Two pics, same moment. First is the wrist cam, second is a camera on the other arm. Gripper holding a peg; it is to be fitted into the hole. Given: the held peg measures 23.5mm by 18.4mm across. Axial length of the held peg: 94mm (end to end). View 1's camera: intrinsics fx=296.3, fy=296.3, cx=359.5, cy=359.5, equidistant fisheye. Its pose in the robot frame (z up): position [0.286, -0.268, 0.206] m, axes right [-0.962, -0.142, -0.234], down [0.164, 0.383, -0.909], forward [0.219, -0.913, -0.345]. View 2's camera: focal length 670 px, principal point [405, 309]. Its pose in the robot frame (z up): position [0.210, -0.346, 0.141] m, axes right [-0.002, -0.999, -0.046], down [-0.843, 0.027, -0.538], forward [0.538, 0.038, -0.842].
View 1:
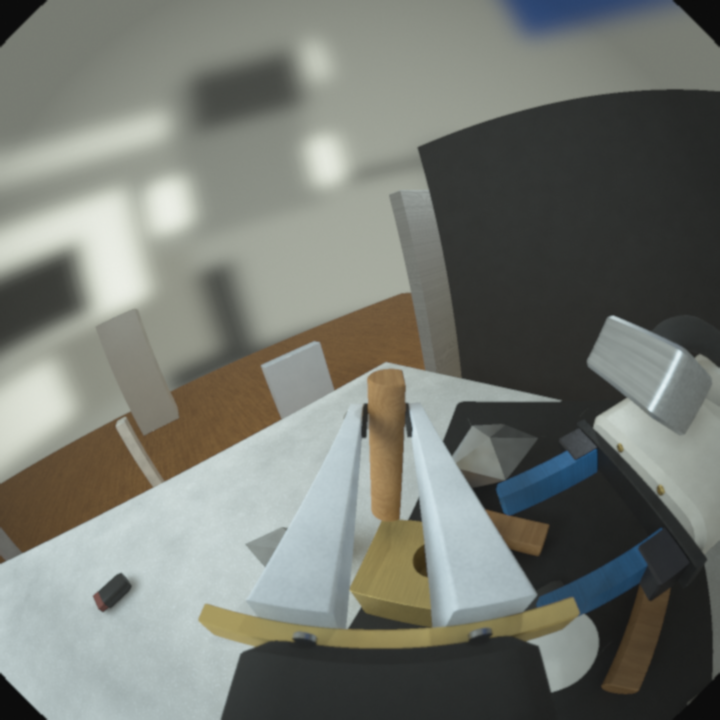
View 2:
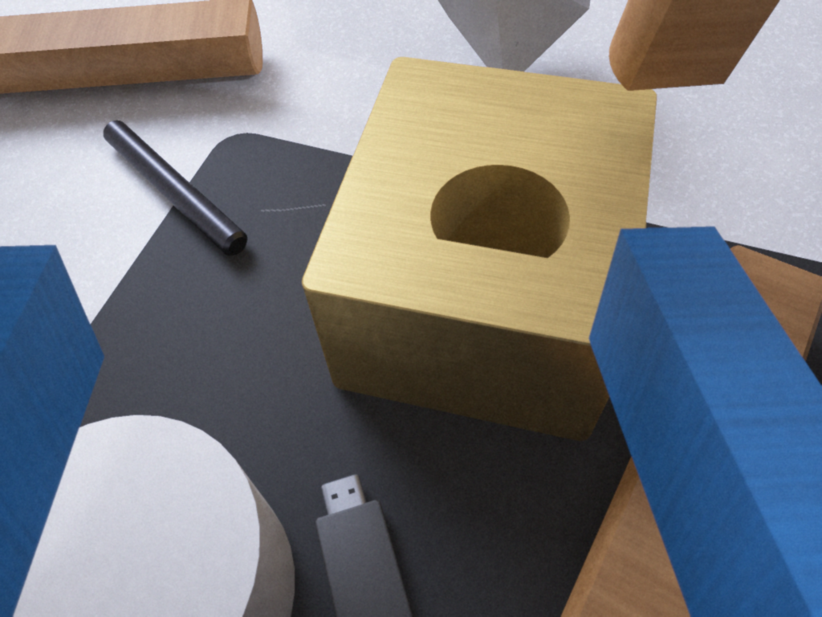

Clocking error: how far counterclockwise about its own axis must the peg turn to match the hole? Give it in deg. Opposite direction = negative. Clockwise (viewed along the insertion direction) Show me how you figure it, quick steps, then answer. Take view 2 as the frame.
Across its lower end, its midline runs from [612, 66] to [719, 59]
Matched to the hole, that would run from [612, 51] to [721, 74]
So it's rolled about 20° counterclockwise
=> -20
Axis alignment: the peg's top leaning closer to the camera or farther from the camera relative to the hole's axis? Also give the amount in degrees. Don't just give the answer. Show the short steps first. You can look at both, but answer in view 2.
Lower end at [666, 63]
10 mm back along its center line: [686, 24]
If it were straight, that would be at [681, 17]
The difference has a component of 5.2 px closer to the camera
At about 3.24 px/mm, that's 5.2 / 3.24 = 1.6 mm
Its top leans asin(1.6 / 10) = 9° that way, so its lower end points farther from the camera
=> 9° closer
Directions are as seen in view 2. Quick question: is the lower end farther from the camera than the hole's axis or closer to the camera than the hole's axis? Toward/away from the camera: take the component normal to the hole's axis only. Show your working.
View 2: lower end at [666, 63], hole at [499, 215]
View 1: lower end at [389, 509], hole at [434, 558]
Let g be the gap along the axis, d the offset away from view 2's camera, and s the offset to the right in view 2
s ≈ 24.5 mm
In view 2 it looks 32.7 mm out along the axis: 0.65 g + 0.75 d - 0.11 s = 32.7
In view 1 it looks -25.0 mm across the axis (right is positive): -0.92 d + 0.38 s = -25.0
Solving: g = 11.4 mm, d = 37.3 mm
=> Farther
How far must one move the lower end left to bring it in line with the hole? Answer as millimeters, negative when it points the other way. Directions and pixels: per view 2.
24.5
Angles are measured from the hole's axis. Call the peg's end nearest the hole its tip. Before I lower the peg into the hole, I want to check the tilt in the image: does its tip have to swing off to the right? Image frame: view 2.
Yes
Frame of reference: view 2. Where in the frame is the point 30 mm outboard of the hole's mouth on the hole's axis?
[513, 88]
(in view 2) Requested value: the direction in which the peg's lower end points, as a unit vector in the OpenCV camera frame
[-0.02, 0.37, 0.93]
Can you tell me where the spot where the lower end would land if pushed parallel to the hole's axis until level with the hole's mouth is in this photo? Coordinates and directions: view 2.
[651, 108]
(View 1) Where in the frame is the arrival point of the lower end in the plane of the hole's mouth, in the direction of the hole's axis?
[391, 519]
